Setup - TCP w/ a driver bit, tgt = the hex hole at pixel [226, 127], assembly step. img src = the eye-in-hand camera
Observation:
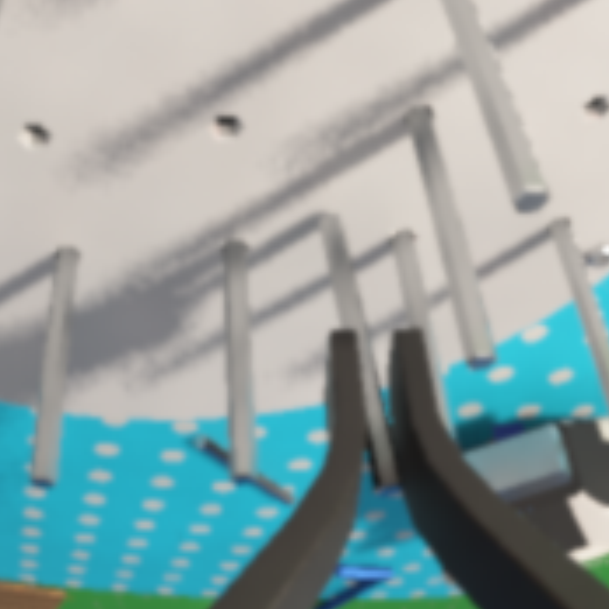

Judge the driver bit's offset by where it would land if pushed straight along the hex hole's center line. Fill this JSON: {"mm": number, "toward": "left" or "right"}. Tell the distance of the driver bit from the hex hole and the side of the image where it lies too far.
{"mm": 15.0, "toward": "right"}
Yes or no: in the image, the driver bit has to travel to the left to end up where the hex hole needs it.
Yes
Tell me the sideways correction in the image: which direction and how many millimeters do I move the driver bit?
Left, 15.0 mm
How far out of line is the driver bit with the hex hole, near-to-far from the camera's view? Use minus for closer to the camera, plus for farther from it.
+21.5 mm
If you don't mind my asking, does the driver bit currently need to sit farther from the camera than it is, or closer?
closer
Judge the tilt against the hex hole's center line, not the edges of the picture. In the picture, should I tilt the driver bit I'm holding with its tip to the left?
No
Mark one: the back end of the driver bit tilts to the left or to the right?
right
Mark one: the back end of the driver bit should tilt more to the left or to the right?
left
